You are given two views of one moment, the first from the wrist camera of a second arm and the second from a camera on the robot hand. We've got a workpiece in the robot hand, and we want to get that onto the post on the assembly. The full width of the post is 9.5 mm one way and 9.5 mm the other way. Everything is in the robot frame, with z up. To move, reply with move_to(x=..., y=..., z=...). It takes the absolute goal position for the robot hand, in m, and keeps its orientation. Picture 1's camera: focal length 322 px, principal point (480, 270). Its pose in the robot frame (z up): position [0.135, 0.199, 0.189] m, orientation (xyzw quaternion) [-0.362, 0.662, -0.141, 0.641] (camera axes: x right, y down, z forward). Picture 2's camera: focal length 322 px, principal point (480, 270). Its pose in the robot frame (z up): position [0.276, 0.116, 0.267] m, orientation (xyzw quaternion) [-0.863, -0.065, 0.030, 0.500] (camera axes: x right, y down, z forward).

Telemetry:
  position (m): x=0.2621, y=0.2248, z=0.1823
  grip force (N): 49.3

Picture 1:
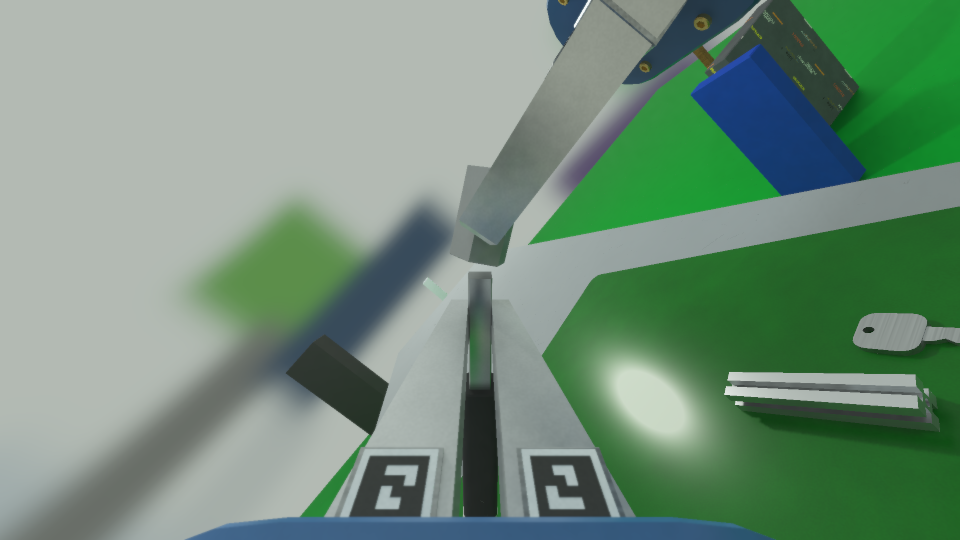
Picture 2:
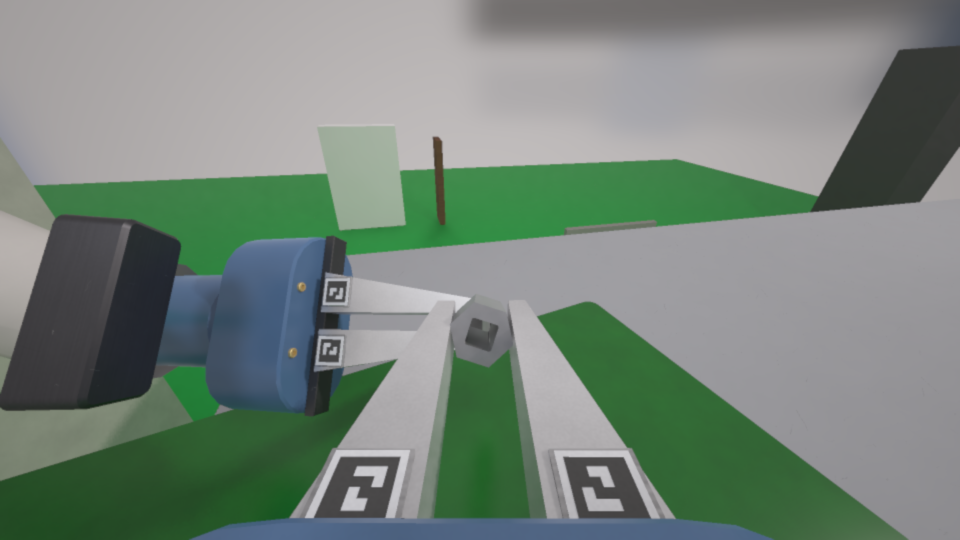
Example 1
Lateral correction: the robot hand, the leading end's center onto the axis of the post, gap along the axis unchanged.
move_to(x=0.2575, y=0.2238, z=0.1812)
